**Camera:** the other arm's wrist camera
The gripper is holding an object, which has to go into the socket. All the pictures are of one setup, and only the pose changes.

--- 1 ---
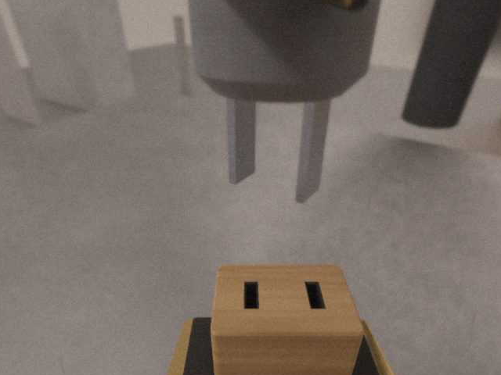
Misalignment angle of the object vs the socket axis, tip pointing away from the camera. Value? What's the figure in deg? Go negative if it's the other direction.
0
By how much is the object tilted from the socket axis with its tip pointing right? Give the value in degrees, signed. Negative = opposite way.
0
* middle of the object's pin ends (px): (273, 187)
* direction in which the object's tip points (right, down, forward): [0.00, 0.84, 0.55]
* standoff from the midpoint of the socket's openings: 2.19 cm

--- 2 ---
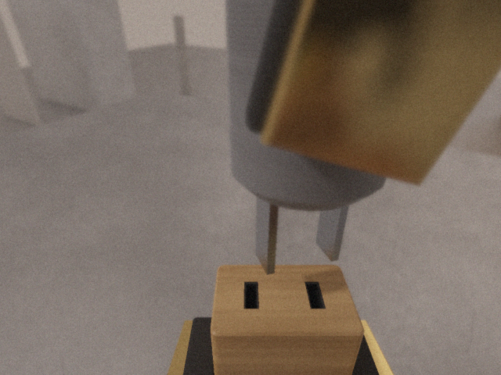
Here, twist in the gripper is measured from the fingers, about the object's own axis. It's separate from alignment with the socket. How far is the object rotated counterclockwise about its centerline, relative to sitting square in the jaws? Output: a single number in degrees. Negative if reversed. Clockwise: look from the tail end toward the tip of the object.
17
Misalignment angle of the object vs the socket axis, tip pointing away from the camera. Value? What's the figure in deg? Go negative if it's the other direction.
0
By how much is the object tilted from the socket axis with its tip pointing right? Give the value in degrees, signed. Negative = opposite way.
0
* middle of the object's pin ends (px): (296, 258)
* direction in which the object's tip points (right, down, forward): [0.00, 0.83, 0.55]
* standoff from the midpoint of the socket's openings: 0.82 cm

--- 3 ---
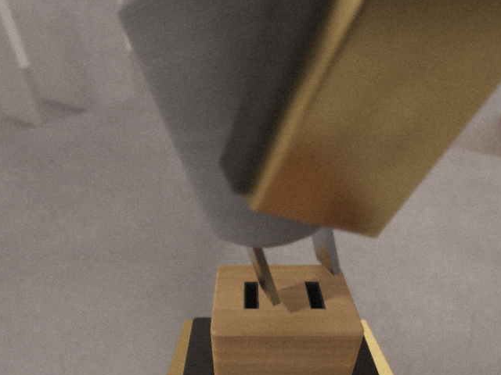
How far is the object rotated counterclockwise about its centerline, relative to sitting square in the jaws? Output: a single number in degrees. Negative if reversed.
7
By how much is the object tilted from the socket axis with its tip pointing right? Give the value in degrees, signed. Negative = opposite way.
17
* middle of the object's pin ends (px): (300, 281)
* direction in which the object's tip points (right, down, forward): [0.29, 0.80, 0.52]
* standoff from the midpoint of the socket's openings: 0.41 cm

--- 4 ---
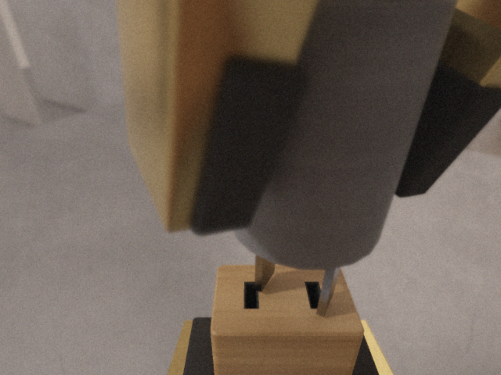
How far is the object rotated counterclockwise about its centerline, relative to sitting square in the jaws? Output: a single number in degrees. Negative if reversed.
32
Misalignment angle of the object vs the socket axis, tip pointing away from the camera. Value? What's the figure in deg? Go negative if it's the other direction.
5
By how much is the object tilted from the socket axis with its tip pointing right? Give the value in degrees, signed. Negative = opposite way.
-1
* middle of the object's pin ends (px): (293, 293)
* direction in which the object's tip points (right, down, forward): [0.00, 0.78, 0.62]
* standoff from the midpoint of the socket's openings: 0.07 cm

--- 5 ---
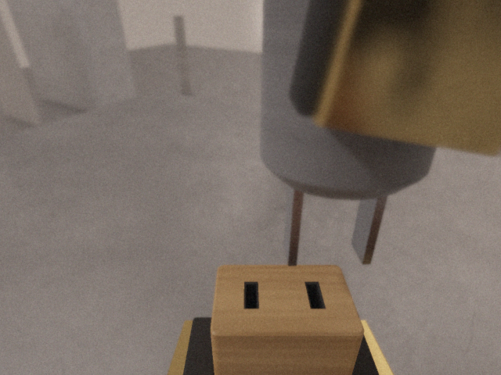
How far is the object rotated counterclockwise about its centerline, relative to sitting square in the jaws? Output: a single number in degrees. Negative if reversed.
2
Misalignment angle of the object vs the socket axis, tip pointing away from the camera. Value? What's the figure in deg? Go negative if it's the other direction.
-1
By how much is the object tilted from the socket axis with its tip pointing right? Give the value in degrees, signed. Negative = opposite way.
0
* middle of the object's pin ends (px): (324, 256)
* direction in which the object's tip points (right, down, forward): [0.00, 0.85, 0.53]
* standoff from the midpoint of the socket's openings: 1.07 cm

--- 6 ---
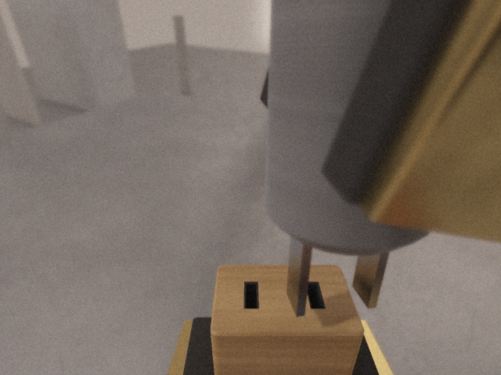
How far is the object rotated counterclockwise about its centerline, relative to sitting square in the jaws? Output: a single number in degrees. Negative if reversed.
0
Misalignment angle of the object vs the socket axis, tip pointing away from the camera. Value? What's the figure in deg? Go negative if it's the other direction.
-4
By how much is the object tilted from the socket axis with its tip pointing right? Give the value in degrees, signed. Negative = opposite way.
1
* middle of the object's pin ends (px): (329, 301)
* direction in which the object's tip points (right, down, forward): [0.00, 0.88, 0.48]
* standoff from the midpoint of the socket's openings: 0.40 cm

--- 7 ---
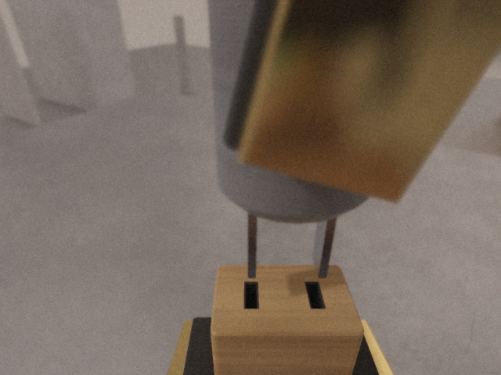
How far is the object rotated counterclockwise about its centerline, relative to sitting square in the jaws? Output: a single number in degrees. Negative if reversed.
0
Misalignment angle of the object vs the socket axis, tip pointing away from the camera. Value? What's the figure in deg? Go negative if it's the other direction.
0
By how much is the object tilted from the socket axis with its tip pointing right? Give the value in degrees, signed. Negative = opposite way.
0
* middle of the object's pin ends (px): (285, 268)
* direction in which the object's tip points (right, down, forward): [0.00, 0.84, 0.55]
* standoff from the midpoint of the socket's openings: 0.67 cm

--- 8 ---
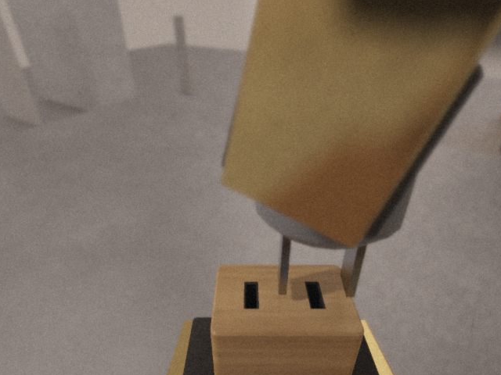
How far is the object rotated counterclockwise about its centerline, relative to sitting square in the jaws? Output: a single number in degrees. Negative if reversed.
22
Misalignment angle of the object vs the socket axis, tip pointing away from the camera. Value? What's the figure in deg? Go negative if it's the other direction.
0
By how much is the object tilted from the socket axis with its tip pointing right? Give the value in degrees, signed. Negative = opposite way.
0
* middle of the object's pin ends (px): (313, 286)
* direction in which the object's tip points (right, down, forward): [0.00, 0.84, 0.55]
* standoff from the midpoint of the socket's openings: 0.21 cm
